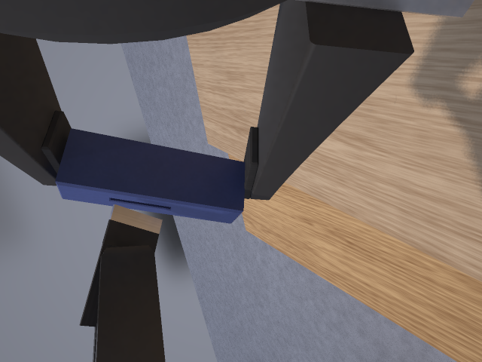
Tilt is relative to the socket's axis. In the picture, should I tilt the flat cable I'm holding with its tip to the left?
Yes
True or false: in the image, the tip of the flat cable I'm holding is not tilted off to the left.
True
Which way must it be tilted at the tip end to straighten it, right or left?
left
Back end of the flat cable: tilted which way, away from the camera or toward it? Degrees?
Away from the camera, 7°
